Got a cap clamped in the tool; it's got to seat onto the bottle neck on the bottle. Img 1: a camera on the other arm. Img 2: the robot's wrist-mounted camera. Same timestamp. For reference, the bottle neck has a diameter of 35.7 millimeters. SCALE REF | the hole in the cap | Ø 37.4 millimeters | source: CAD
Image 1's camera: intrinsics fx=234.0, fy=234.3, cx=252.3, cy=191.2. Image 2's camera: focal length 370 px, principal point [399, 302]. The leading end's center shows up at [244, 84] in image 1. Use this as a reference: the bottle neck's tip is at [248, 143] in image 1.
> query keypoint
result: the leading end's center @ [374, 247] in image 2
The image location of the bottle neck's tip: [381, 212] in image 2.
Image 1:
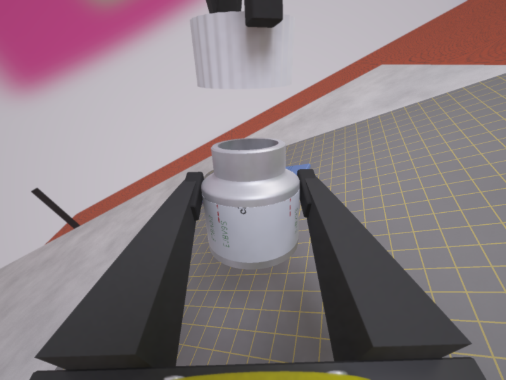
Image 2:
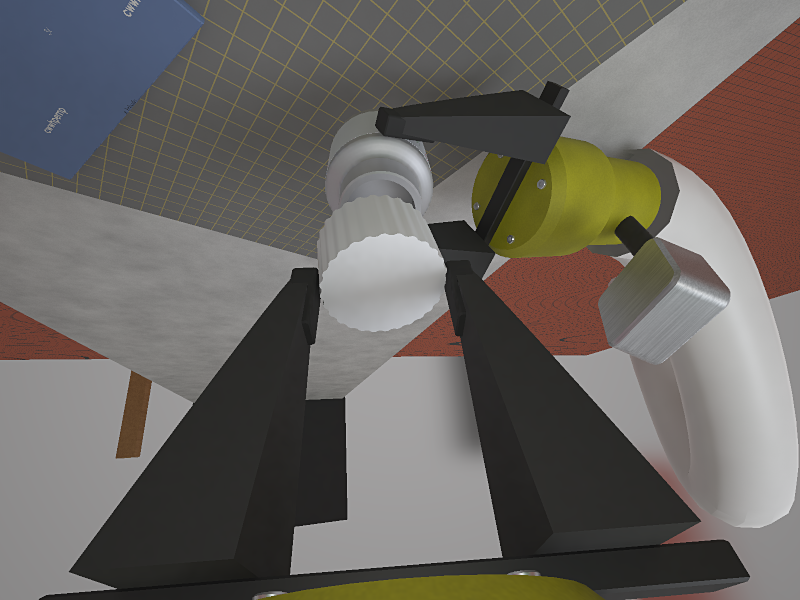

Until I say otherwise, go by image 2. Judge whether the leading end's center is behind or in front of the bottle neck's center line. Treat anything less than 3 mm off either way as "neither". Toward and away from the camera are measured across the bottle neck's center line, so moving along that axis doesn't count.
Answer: neither

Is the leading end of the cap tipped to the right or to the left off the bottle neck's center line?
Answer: left

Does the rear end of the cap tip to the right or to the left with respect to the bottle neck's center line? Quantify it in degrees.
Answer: right, 7.2°
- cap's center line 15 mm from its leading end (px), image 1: [243, 45]
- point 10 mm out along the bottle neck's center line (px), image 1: [246, 122]
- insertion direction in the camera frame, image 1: [0.05, 0.93, 0.37]
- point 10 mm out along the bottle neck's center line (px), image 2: [381, 225]
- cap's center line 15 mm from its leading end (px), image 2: [381, 272]
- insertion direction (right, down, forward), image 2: [-0.07, -0.69, 0.72]
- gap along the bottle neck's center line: 26.1 mm
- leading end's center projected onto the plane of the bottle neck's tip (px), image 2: [373, 210]
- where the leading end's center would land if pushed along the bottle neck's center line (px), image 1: [248, 142]
